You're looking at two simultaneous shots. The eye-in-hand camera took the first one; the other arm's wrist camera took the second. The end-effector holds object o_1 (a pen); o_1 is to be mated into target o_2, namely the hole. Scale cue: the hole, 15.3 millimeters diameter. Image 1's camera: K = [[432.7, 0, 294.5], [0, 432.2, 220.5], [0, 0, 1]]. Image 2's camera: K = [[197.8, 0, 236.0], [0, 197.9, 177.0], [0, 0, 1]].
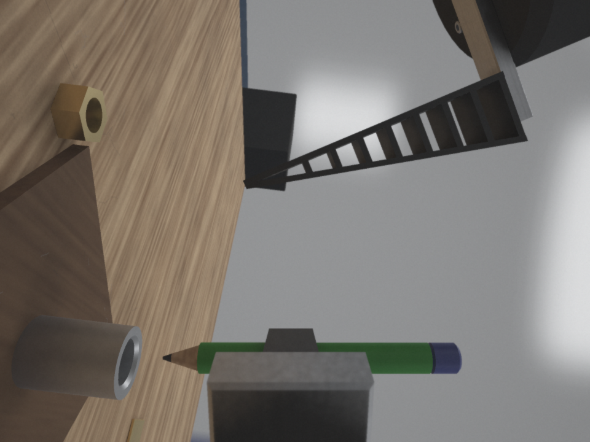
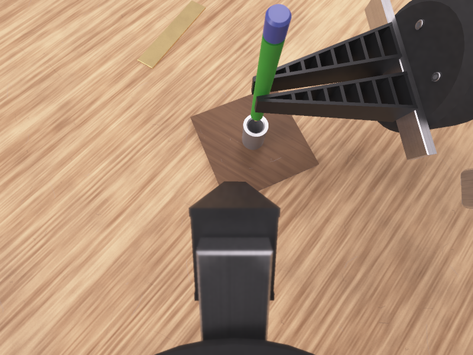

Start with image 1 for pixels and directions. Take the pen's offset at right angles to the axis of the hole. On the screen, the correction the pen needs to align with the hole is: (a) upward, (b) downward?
(b) downward
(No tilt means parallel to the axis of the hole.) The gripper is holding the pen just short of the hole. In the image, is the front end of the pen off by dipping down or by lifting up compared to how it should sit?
down
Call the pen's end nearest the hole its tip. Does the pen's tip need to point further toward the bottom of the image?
No
